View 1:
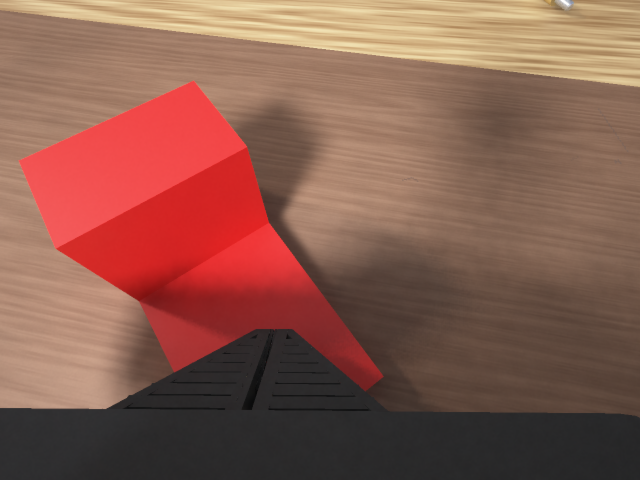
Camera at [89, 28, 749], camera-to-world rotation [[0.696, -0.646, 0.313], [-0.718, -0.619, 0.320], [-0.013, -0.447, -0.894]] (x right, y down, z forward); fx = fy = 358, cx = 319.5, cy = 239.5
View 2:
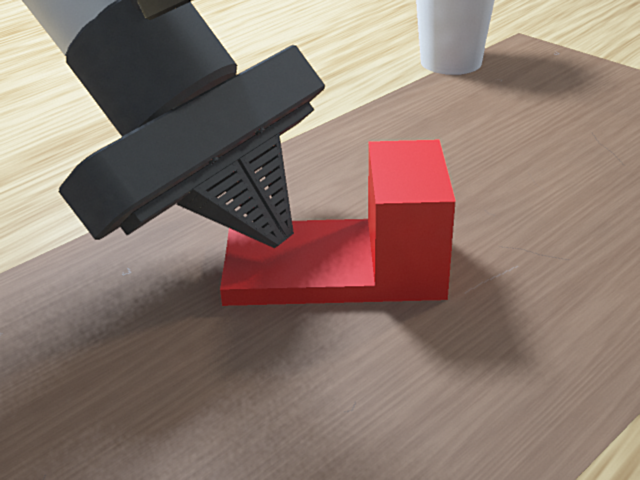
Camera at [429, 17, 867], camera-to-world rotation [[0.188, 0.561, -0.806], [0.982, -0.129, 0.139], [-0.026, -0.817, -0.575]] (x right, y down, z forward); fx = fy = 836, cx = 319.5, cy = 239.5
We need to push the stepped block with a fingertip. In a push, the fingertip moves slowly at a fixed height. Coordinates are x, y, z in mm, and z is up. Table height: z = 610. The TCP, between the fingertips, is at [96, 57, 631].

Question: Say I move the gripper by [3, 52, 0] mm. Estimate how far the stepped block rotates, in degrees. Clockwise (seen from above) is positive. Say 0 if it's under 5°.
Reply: 0
